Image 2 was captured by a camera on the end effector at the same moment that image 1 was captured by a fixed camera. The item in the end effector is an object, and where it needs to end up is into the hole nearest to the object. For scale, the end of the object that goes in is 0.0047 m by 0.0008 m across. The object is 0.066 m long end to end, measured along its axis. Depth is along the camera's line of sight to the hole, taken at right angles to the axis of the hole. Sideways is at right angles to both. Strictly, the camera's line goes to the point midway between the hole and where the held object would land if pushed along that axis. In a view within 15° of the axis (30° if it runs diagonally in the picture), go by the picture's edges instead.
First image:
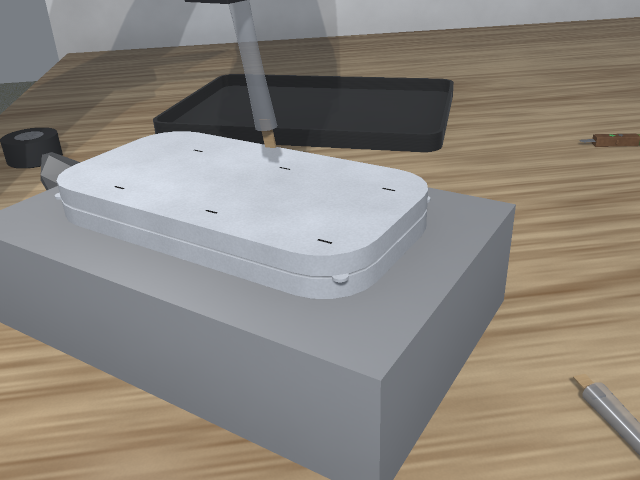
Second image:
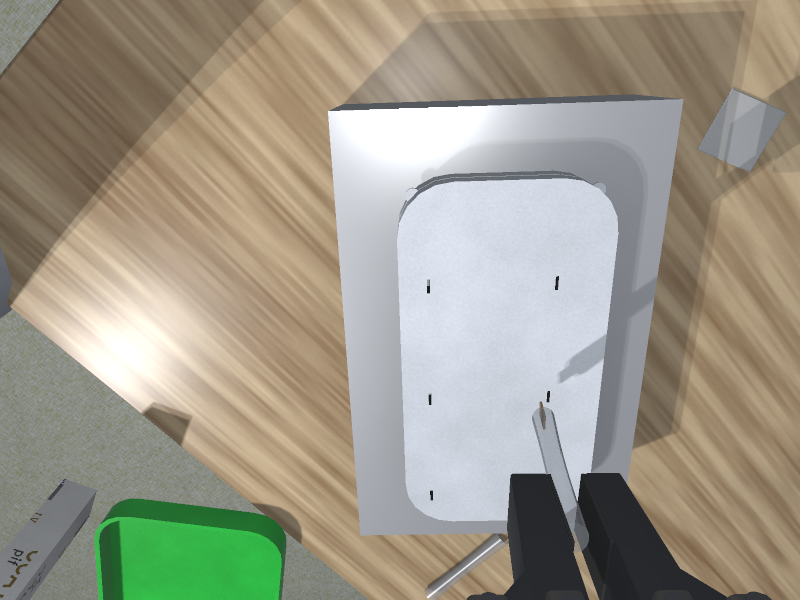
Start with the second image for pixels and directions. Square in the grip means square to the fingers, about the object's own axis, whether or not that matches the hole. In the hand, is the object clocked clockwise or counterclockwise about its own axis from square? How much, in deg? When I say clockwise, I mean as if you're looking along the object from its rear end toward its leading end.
Counterclockwise, 1 deg

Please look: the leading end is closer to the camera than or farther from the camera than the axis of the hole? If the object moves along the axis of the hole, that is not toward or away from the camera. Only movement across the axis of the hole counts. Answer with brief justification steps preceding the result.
The second image: leading end at (540, 407), hole at (548, 396)
The first image: leading end at (270, 147), hole at (284, 168)
Let g be the gap along the axis, d the offset away from the second image's camera, and s the offset to the right in the second image
s ≈ -4.0 mm
In the second image it looks 2.3 mm out along the axis: 0.56 g + 0.83 d + 0.01 s = 2.3
In the first image it looks 8.2 mm out along the axis: 0.93 g - 0.09 d + 0.36 s = 8.2
Solving: g = 10.0 mm, d = -3.9 mm
Final answer: Closer

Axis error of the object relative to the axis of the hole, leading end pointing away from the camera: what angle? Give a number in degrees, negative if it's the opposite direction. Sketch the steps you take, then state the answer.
If it were straight, the object would be seen about 35° from end-on
It's seen about 28° from end-on
Its rear end leans 35 - 28 = 7° closer to the camera, so its leading end points farther from the camera
Final answer: 7

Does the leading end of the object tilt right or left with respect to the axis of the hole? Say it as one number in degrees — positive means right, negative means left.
4
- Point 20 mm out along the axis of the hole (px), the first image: (281, 118)
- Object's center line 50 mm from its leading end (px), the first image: (240, 9)
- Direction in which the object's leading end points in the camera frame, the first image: [0.16, 0.85, 0.50]
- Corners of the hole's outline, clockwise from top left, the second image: (547, 391), (550, 391), (549, 402), (546, 402)
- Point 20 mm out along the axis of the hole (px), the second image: (562, 428)
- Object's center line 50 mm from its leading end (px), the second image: (562, 496)
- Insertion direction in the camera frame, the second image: [0.01, -0.37, 0.93]
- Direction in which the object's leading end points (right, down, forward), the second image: [0.12, -0.29, 0.95]
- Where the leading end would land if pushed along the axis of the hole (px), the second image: (534, 392)
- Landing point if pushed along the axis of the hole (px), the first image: (272, 172)
